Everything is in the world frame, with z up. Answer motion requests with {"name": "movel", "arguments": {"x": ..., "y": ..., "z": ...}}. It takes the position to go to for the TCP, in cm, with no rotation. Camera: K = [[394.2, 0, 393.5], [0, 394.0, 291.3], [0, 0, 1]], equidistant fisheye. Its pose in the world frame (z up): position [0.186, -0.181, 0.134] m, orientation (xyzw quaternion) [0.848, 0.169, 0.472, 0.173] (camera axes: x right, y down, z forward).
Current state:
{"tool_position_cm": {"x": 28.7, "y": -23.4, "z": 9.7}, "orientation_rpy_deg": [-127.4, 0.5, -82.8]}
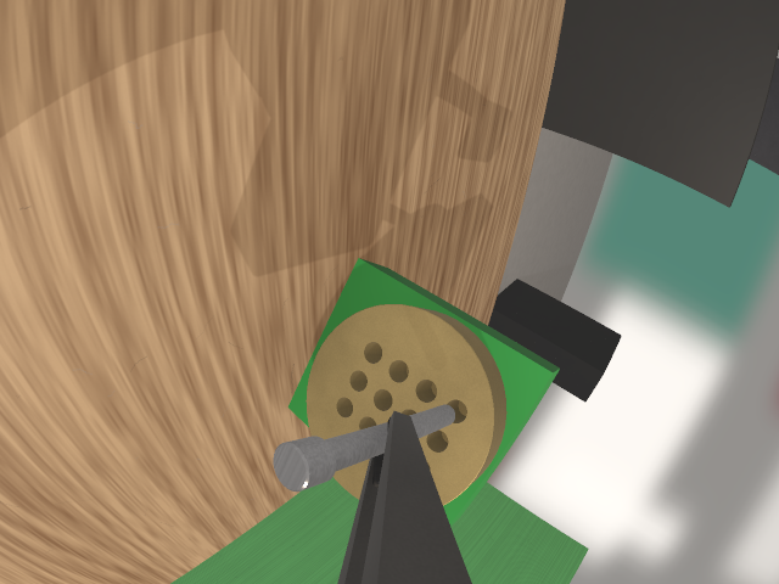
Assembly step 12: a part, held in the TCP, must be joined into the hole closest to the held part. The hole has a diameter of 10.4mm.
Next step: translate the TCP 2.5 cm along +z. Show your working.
Now at {"x": 28.7, "y": -23.4, "z": 9.7}
Move by {"x": 0.0, "y": 0.0, "z": 2.5}
x: 28.7 + 0.0 = 28.7
y: -23.4 + 0.0 = -23.4
z: 9.7 + 2.5 = 12.2
Final answer: {"name": "movel", "arguments": {"x": 28.7, "y": -23.4, "z": 12.2}}
